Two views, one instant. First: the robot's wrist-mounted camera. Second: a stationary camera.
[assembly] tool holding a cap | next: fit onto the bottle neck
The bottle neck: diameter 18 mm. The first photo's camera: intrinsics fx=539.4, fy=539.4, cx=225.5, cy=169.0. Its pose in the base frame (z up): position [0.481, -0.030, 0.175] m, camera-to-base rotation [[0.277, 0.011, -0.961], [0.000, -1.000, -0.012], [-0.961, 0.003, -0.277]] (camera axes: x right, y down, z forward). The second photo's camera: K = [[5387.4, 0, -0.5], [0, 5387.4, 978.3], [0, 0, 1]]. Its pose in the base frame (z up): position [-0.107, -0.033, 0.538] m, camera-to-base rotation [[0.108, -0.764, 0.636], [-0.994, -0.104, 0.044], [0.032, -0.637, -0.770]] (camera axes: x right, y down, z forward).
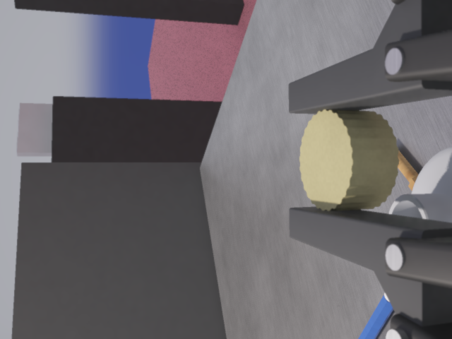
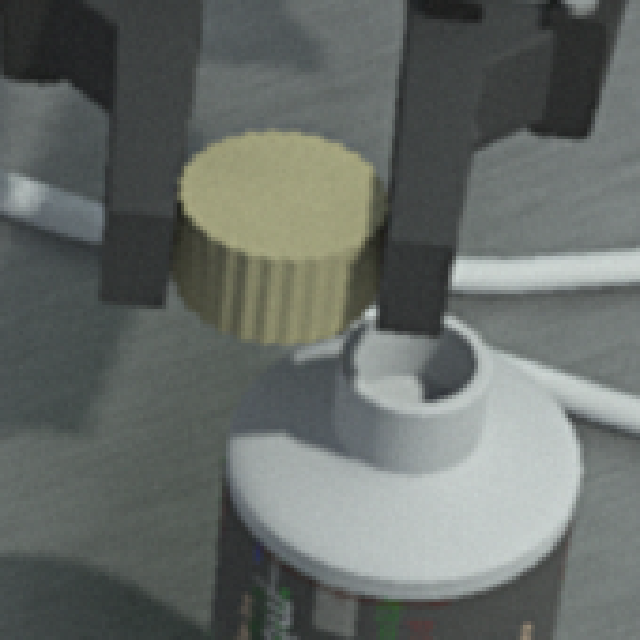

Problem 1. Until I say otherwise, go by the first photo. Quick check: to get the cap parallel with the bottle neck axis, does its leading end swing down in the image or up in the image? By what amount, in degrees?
1 degree down
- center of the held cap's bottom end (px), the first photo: (367, 160)
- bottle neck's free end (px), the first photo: (406, 229)
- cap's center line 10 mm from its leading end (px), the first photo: (332, 160)
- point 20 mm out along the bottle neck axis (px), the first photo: (335, 232)
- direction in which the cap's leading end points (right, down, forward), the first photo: [0.94, -0.01, 0.35]
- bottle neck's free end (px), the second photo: (415, 359)
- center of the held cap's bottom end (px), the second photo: (274, 279)
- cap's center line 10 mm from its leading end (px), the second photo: (282, 211)
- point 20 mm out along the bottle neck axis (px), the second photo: (431, 234)
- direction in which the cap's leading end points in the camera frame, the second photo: [-0.05, 0.69, 0.72]
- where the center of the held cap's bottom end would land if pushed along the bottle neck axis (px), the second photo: (268, 347)
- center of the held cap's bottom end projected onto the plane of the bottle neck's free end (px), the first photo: (405, 160)
